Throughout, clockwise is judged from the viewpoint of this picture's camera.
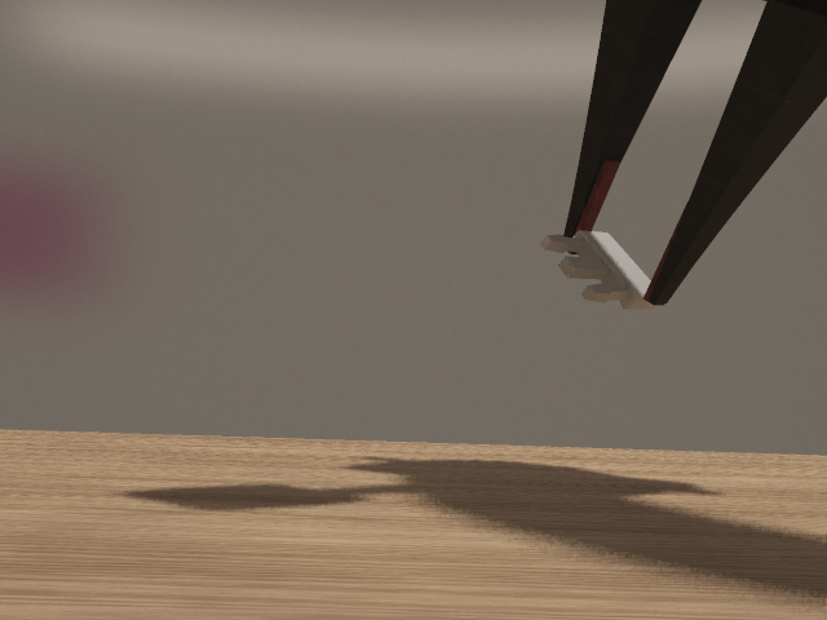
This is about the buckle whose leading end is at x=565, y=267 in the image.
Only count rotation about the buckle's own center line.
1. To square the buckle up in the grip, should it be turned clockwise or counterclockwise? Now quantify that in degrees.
17° counterclockwise
